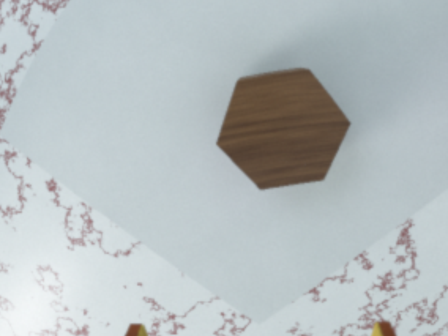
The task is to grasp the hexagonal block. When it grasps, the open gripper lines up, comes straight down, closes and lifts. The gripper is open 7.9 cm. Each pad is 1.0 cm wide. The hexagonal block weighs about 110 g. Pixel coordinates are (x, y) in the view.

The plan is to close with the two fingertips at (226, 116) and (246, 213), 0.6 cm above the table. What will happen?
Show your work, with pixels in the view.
Way in: a finger hits the hexagonal block at (229, 123).
Answer: A finger hits the hexagonal block on the way in.
